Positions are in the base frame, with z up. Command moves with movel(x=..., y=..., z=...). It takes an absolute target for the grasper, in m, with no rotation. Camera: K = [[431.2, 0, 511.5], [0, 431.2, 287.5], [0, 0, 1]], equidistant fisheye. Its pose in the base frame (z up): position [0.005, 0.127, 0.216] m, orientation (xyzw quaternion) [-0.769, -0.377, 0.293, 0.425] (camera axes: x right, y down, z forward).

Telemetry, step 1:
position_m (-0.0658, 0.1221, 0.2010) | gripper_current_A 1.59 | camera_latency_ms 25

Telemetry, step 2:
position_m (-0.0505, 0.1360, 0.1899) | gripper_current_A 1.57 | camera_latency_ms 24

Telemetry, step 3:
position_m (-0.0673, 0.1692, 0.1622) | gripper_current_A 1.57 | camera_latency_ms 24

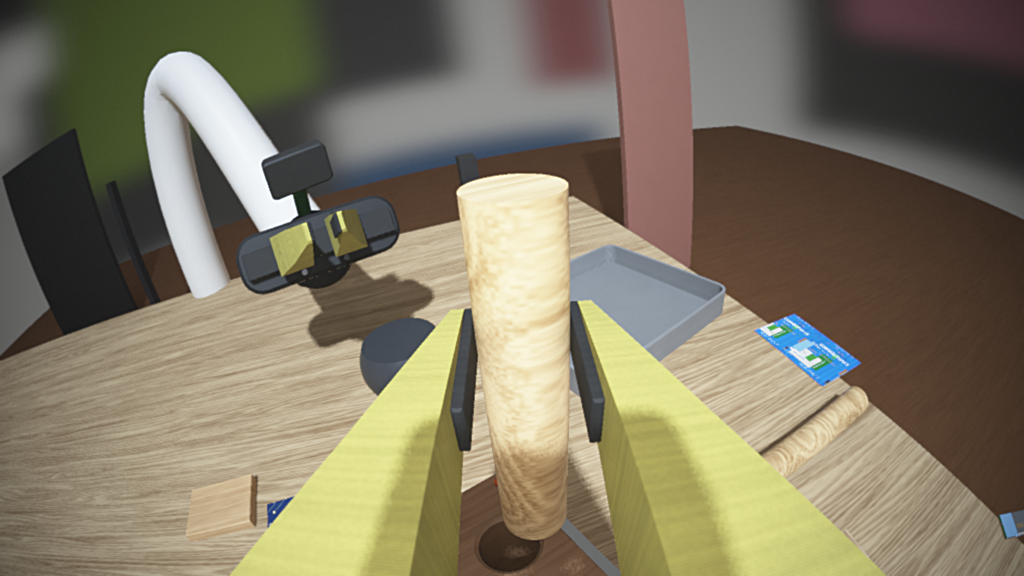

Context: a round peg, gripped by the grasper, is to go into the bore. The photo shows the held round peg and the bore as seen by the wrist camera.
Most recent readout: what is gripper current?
1.57 A

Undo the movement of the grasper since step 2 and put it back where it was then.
movel(x=-0.0505, y=0.1360, z=0.1899)

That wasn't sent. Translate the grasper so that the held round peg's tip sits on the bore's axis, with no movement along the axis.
movel(x=-0.0672, y=0.1573, z=0.1622)
